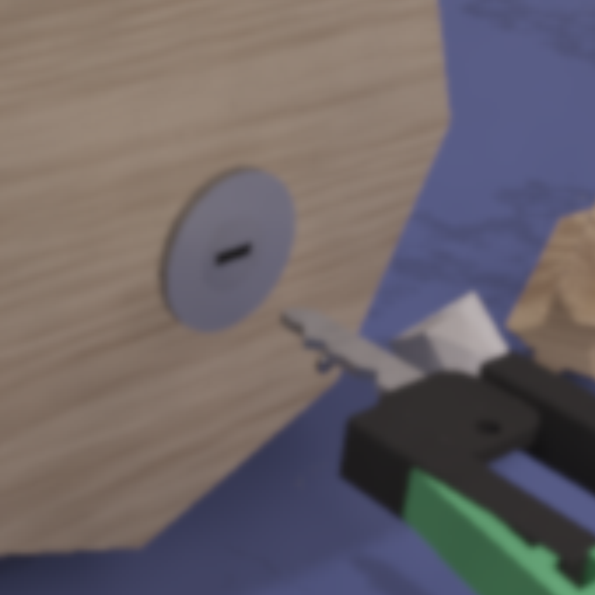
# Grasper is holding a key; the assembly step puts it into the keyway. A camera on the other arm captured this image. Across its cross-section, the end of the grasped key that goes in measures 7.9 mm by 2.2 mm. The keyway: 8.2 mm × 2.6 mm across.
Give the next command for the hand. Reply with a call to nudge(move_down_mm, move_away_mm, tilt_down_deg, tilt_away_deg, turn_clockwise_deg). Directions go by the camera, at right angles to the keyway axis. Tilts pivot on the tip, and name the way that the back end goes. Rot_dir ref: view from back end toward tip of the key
nudge(-4.2, -3.4, 0, 2, 0)
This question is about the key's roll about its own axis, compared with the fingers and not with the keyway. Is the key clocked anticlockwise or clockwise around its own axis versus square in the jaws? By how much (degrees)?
Hard to tell from this view: probably between 11 degrees clockwise and 17 degrees anticlockwise. A closer look or another angle would help.
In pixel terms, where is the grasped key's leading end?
(286, 314)
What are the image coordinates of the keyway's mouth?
(233, 254)
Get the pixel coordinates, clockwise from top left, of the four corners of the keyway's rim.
(215, 253), (251, 241), (250, 254), (214, 267)
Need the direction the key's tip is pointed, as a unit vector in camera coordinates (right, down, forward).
[-0.59, -0.52, 0.62]
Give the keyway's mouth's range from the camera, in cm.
24.0 cm
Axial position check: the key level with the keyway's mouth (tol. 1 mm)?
No
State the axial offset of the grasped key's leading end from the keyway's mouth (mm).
14 mm
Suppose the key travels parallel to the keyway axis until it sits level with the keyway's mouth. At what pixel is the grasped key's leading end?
(231, 282)
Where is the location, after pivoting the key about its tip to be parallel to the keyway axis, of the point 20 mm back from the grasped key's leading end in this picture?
(370, 366)
